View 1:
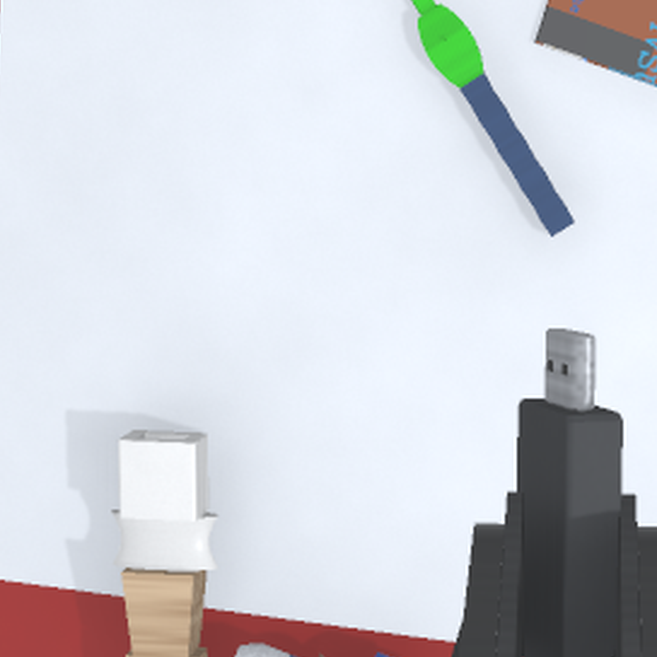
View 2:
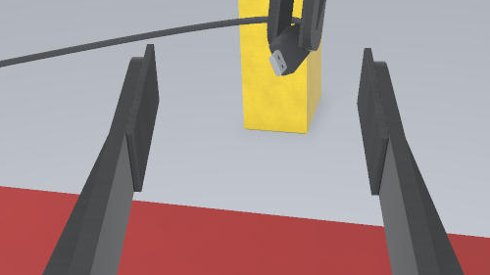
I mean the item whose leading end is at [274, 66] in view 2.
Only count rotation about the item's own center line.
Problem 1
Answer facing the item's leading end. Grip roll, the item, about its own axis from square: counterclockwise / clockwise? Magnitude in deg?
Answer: 23° counterclockwise
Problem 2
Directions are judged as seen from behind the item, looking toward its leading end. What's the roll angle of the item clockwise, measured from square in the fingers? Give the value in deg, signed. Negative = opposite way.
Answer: 23
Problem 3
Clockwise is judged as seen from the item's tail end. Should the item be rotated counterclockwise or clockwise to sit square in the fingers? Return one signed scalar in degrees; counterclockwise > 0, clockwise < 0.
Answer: 23
